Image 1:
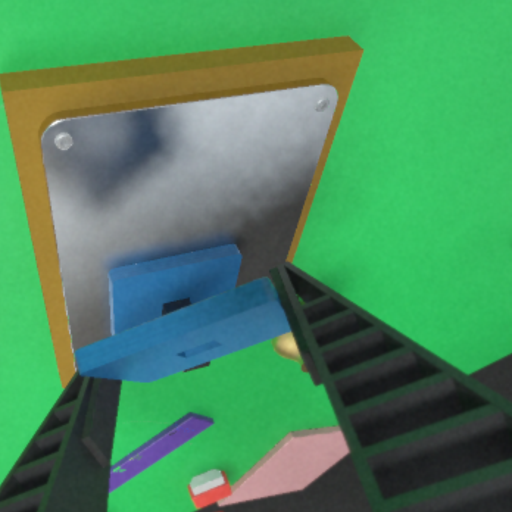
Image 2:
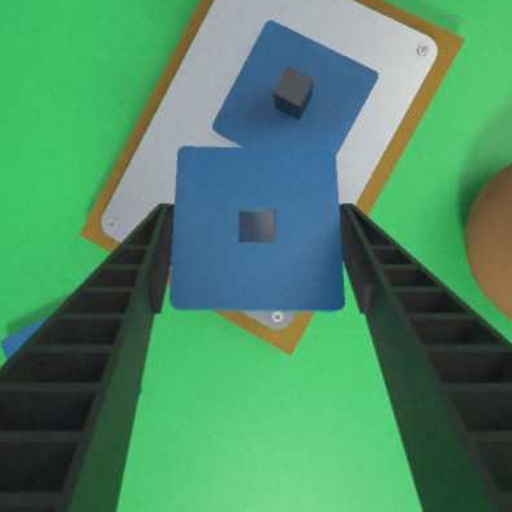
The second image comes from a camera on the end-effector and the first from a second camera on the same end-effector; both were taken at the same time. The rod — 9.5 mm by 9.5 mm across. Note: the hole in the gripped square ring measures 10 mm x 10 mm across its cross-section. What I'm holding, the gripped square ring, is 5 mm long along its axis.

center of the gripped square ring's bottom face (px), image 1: (193, 329)
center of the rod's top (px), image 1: (197, 361)
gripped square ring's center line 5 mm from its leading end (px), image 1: (199, 348)
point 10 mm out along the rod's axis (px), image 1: (208, 387)
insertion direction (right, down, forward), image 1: [-0.32, -0.75, 0.58]
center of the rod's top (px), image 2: (293, 85)
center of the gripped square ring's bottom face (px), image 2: (256, 229)
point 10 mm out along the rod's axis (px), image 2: (293, 77)
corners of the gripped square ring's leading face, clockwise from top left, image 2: (179, 153), (331, 157), (340, 312), (170, 310)
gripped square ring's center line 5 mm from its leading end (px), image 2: (257, 224)
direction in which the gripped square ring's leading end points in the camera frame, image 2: [-0.04, 0.32, 0.95]
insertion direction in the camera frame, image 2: [0.12, 0.01, 0.99]
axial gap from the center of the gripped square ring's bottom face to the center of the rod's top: 15.7 mm
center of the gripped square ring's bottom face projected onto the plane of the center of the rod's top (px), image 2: (260, 226)
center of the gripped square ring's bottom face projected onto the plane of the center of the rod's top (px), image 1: (172, 282)
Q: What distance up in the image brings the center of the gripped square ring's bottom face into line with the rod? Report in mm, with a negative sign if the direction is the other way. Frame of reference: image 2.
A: 43.6
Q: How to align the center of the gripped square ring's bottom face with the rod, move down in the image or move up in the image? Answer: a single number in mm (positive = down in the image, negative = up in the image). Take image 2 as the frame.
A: -43.6
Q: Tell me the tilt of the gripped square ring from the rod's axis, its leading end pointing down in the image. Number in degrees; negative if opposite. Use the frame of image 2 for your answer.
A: 18.2
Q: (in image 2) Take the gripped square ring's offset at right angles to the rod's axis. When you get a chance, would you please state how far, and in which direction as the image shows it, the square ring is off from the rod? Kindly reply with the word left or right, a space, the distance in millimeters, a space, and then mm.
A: left 10.3 mm
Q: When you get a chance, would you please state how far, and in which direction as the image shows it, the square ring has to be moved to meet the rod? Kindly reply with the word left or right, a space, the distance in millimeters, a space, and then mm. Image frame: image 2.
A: right 10.3 mm
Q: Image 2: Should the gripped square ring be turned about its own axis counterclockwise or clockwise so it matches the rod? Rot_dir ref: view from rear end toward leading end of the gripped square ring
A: clockwise
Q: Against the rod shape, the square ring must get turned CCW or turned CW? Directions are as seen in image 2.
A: CW
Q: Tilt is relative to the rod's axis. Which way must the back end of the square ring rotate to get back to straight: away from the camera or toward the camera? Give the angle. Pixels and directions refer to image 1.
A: Toward the camera, 19.7°
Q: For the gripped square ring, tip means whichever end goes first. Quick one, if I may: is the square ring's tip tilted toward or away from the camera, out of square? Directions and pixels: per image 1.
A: Toward
